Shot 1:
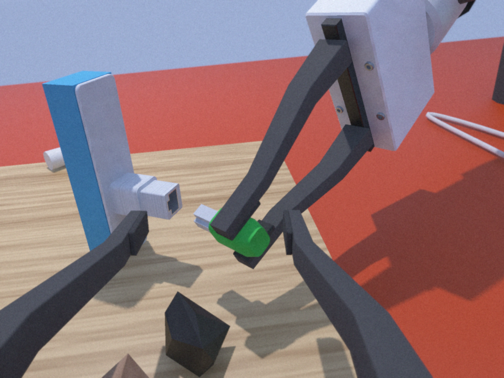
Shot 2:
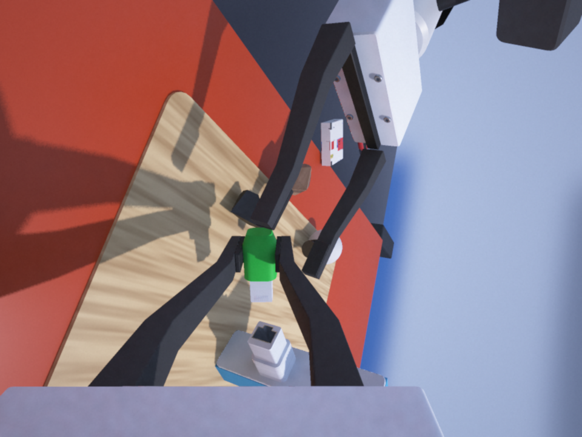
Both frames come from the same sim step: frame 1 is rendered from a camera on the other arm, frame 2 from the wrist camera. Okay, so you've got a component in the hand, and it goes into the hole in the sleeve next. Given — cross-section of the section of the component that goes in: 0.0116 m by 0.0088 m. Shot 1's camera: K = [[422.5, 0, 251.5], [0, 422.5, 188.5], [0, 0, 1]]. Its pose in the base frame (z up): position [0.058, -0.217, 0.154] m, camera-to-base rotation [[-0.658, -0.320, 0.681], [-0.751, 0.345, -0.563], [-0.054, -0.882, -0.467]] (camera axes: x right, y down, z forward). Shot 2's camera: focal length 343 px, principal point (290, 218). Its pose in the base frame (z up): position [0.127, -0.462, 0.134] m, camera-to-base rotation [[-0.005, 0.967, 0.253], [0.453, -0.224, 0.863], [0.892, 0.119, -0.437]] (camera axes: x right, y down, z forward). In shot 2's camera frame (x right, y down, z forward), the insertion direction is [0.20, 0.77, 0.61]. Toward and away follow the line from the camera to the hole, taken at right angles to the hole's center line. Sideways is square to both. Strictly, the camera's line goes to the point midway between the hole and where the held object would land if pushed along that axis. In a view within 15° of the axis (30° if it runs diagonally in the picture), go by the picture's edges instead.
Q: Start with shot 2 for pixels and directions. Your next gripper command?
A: Tilt the component's tail end 17 deg left and 14 deg closer to the camera, pivoting on its tip. Twist it 26 deg clockwise, as seen from its tail end. Shift the component 6.5 mm left and 5.8 mm closer to the camera. Then push it straight in.
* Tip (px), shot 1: (202, 215)
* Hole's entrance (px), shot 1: (173, 201)
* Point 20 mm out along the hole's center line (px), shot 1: (206, 206)
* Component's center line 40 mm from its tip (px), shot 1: (259, 242)
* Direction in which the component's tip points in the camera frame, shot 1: [-0.72, -0.26, 0.64]
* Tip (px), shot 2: (262, 298)
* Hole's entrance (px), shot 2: (264, 334)
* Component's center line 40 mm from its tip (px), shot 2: (259, 232)
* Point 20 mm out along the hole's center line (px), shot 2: (255, 314)
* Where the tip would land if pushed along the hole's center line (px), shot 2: (271, 322)
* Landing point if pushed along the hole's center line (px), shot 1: (165, 209)
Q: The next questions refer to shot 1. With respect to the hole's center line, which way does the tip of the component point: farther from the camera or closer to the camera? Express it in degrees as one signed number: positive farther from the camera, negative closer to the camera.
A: +19
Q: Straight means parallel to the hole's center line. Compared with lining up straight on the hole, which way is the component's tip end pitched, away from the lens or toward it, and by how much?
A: Away from the lens, 19°
